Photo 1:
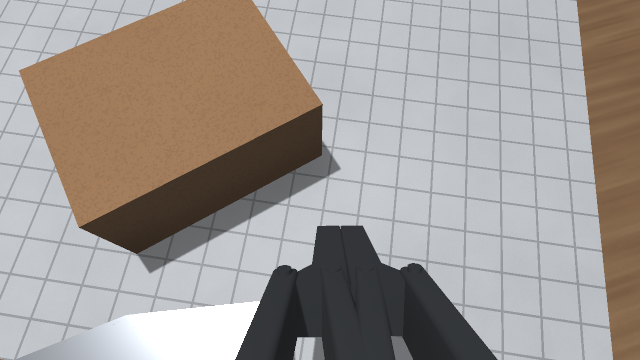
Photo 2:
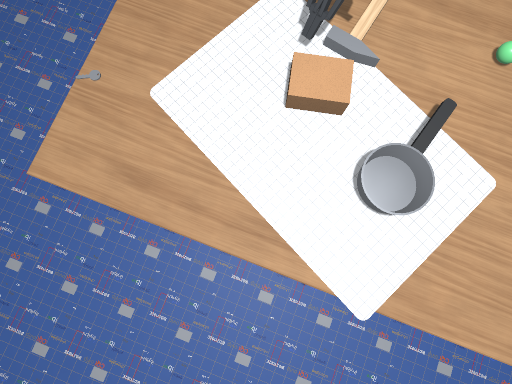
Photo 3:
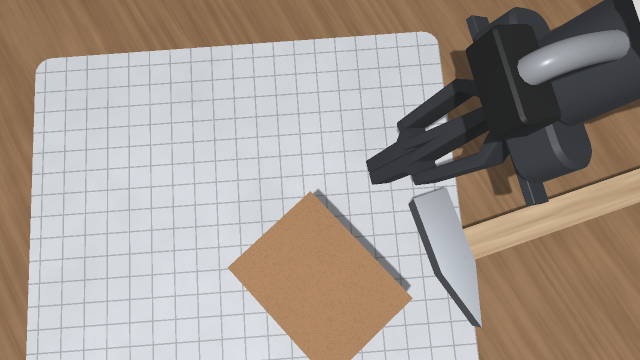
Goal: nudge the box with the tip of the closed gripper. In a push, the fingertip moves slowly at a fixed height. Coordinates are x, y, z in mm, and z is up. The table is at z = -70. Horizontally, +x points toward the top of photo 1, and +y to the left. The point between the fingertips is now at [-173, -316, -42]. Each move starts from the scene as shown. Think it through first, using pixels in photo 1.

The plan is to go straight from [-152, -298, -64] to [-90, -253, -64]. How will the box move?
Center of mass: [186, 117]
Path: [301, 213] to [220, 106]
Looking along the push, its line passes 20 mm right of the center of mass.
Pushing on the right turns it counterclockwise.
Answer: It slides, and turns counterclockwise by about 30° (seen from above).

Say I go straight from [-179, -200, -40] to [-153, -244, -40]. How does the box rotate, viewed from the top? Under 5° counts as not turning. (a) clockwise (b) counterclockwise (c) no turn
Center of mass: [186, 117]
Path: [63, 257] to [175, 199]
Looking along the push, its line passes 38 mm right of the center of mass.
Pushing on the right turns it counterclockwise.
Answer: b
